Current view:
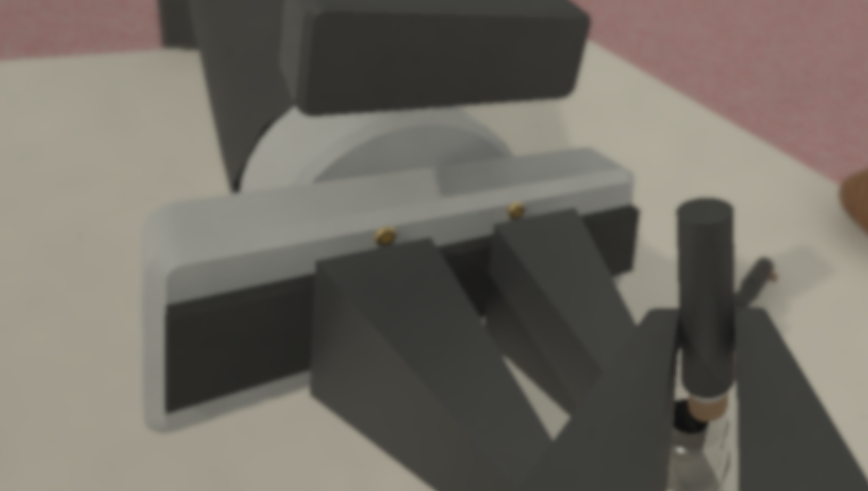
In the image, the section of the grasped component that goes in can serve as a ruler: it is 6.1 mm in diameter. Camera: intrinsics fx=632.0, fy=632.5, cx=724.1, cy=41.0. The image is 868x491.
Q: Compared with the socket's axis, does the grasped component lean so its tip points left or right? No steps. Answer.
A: Right

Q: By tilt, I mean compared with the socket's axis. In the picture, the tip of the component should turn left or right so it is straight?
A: left

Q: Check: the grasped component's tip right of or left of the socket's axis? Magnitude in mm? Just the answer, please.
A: 3 mm right

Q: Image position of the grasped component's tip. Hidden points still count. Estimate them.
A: [708, 406]

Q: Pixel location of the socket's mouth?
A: [688, 415]

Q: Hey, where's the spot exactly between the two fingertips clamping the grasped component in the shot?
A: [707, 318]

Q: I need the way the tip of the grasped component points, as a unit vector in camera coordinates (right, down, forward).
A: [0.01, 0.98, 0.20]

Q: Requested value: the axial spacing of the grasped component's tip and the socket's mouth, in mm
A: 2

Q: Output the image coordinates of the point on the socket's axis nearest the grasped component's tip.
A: [690, 404]

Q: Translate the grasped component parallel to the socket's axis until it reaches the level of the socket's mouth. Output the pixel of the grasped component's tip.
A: [706, 418]
